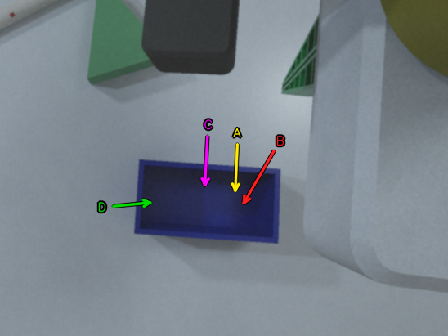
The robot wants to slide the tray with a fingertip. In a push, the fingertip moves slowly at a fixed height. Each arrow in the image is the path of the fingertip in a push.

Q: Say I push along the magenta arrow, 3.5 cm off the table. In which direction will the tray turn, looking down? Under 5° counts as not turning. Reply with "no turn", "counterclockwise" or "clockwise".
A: no turn
